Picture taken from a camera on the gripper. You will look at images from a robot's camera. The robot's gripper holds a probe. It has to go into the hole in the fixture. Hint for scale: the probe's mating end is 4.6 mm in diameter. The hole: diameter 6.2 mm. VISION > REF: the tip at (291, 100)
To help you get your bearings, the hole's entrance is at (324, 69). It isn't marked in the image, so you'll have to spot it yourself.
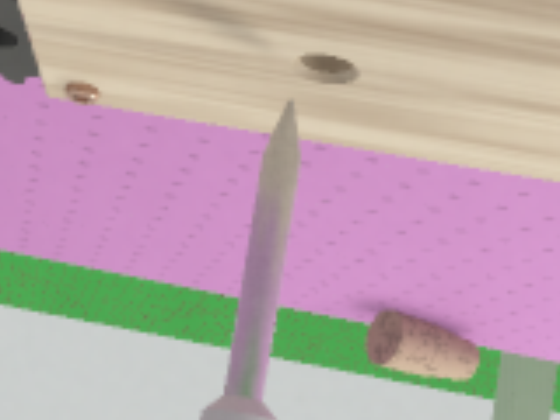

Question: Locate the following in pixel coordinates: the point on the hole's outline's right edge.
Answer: (351, 73)
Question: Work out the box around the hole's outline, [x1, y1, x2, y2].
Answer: [298, 58, 351, 80]
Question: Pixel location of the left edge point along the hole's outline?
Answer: (298, 65)
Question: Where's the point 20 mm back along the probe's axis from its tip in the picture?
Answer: (264, 268)
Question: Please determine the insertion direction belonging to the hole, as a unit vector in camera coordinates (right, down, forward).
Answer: [0.16, -0.98, 0.07]
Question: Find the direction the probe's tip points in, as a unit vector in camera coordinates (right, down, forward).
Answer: [0.16, -0.98, 0.07]
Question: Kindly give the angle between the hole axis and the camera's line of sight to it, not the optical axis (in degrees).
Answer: 67.2 degrees
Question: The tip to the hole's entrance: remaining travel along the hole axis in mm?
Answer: 4.0 mm
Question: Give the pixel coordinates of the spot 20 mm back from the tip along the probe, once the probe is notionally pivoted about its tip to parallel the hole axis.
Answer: (264, 268)
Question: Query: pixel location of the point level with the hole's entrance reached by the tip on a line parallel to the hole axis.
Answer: (296, 67)
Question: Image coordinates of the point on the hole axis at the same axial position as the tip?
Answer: (319, 102)
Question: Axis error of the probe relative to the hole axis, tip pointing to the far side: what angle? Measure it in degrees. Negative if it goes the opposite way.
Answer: 0.0
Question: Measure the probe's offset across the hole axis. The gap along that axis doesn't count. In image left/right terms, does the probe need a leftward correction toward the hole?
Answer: No
